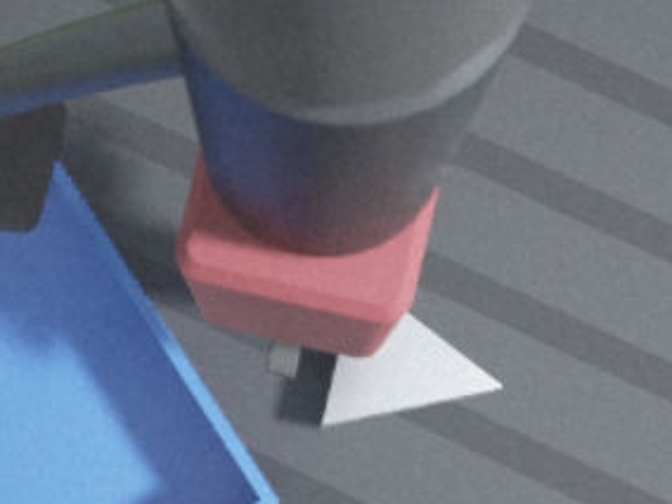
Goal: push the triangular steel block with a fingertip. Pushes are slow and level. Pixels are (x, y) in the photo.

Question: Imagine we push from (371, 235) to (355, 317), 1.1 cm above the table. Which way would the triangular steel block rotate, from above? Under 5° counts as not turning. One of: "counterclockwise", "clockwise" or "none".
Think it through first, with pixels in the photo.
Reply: In the photo, it goes mostly down.
The center of mass is at (390, 365).
The push's line passes left of the center of mass.
Pushing down, left of the center of mass, turns it counterclockwise.
Answer: counterclockwise
